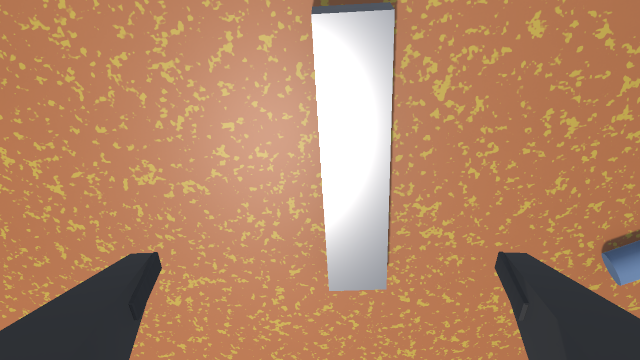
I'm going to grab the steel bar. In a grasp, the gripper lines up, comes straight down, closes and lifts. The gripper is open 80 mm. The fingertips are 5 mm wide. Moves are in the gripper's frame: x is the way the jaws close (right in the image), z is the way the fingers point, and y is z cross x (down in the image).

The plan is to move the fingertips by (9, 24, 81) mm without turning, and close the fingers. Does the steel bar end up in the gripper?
Yes.

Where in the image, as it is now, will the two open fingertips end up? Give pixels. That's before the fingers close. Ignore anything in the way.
(252, 172) and (443, 171)
